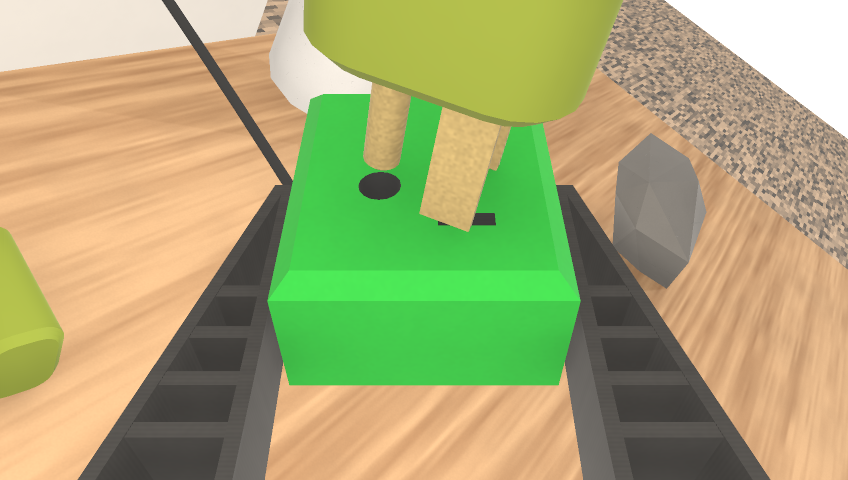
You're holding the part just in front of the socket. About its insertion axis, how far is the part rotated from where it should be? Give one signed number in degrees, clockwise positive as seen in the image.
+20°
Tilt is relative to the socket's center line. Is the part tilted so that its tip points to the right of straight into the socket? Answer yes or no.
no
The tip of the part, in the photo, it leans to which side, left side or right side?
left
